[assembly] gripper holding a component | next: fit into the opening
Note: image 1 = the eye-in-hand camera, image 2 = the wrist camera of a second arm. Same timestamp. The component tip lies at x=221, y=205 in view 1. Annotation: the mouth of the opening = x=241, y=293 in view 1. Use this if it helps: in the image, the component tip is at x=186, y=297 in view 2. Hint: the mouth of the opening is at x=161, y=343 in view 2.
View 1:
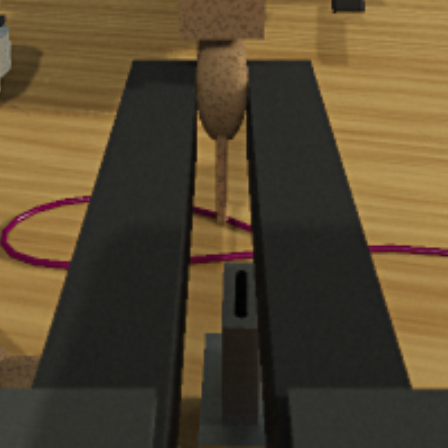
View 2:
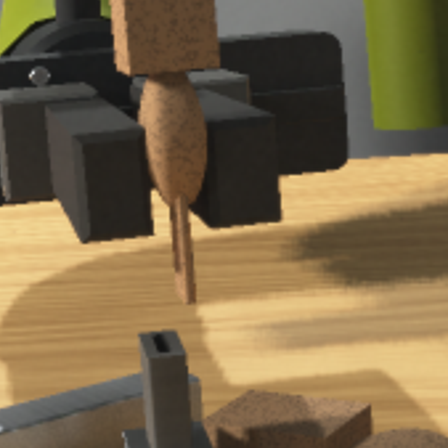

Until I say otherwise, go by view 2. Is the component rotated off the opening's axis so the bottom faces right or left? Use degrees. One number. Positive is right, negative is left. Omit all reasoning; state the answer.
0
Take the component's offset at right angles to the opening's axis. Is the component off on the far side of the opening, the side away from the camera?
No
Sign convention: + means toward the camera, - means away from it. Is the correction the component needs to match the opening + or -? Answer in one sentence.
The correction is -.
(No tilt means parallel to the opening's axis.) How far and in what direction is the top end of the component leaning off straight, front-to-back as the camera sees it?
2° away from the camera
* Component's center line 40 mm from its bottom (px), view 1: x=221, y=33
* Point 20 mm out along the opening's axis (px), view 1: x=241, y=203
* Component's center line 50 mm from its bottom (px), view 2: x=163, y=31
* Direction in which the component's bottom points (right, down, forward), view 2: [0.08, 0.99, 0.12]
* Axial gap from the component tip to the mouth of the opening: 11.7 mm
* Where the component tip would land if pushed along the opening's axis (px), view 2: x=191, y=357
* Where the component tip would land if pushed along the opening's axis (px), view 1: x=221, y=253
